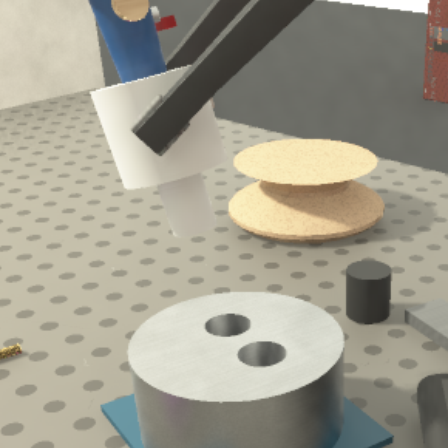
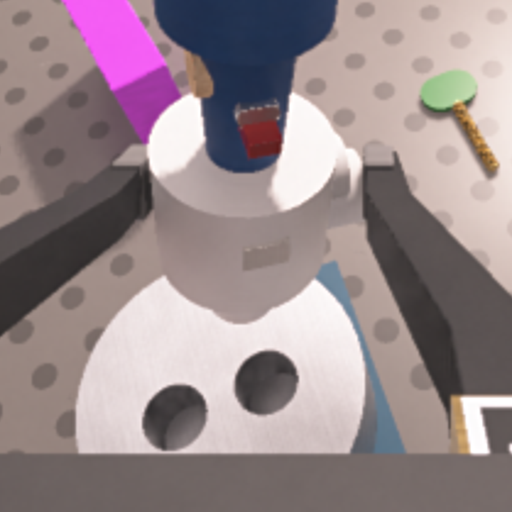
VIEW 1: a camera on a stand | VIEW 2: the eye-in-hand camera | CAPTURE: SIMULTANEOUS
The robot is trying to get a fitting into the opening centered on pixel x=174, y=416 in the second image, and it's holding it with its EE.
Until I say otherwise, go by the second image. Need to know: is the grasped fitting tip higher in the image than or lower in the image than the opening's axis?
Higher
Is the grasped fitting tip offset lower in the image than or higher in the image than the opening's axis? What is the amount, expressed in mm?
Higher, 17 mm
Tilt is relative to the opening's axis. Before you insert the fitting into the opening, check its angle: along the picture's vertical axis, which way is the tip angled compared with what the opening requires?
Down
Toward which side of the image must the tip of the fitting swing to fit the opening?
Right
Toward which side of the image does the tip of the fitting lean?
Left
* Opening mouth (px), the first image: (262, 353)
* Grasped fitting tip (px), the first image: (195, 230)
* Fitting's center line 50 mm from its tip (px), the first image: (148, 86)
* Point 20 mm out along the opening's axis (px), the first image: (259, 305)
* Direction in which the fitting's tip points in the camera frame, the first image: [0.24, 0.89, 0.39]
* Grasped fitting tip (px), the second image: (241, 296)
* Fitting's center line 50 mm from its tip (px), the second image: (244, 155)
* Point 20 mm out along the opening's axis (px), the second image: (152, 395)
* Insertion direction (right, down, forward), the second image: [0.09, 0.57, 0.82]
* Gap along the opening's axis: 40 mm
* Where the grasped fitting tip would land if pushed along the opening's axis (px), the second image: (272, 351)
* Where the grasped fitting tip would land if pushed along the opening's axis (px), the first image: (205, 326)
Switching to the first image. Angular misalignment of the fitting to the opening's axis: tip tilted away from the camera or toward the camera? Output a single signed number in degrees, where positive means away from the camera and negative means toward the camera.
-10.6
